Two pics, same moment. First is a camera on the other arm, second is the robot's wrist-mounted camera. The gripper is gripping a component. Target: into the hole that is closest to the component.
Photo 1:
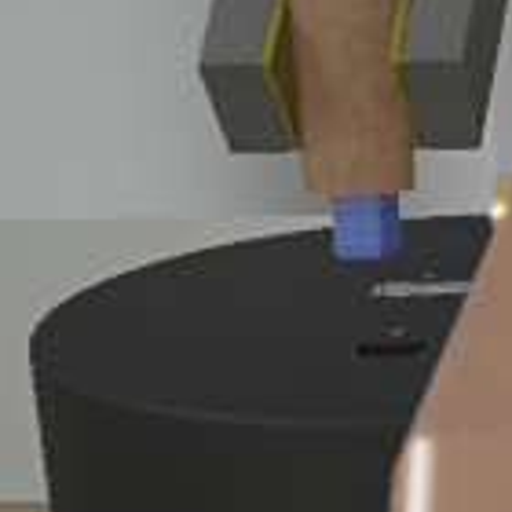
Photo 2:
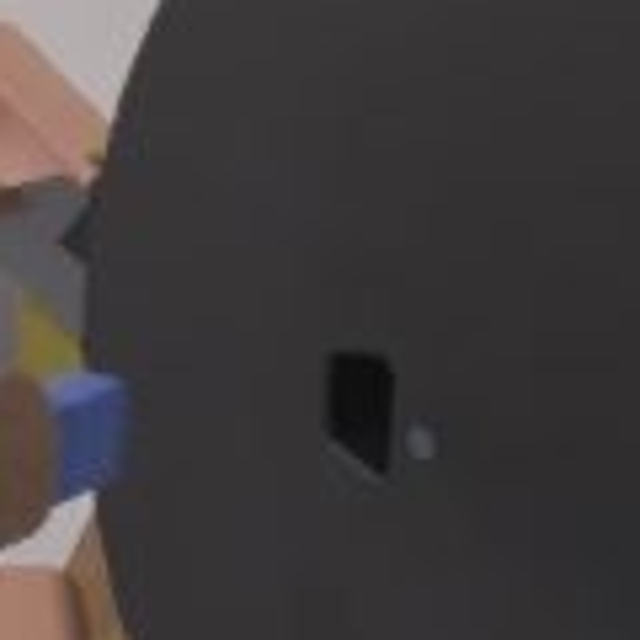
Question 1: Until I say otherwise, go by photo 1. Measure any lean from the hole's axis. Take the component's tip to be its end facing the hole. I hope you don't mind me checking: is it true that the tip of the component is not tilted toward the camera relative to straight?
No
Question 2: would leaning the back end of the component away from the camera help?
no
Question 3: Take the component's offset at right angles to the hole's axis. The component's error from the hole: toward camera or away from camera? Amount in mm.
Toward camera, 9 mm.
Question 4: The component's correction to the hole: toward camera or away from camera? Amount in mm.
Away from camera, 9 mm.
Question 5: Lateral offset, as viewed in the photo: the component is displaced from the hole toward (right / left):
Left
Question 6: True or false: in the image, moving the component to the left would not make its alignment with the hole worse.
False
